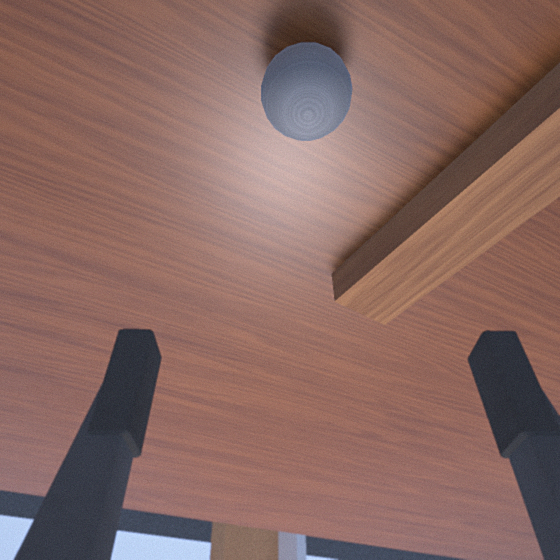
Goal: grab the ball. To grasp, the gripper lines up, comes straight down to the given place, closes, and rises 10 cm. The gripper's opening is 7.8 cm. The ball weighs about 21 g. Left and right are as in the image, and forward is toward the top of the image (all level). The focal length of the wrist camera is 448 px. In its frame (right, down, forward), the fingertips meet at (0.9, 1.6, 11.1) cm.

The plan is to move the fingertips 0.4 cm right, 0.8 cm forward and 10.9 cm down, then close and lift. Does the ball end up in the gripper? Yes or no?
No
